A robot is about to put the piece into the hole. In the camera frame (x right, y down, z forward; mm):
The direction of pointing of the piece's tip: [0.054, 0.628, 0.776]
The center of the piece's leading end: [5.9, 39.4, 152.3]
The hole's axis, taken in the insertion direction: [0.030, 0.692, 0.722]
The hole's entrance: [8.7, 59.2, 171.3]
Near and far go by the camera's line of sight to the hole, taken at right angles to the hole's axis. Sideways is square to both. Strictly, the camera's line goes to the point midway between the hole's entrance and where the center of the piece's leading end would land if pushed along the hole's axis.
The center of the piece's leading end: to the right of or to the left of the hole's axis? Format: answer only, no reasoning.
Left

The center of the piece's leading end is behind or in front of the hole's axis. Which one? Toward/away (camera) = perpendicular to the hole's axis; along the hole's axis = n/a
Behind

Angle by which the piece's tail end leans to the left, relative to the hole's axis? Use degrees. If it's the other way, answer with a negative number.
+1

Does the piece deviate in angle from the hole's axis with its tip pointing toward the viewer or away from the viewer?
Away
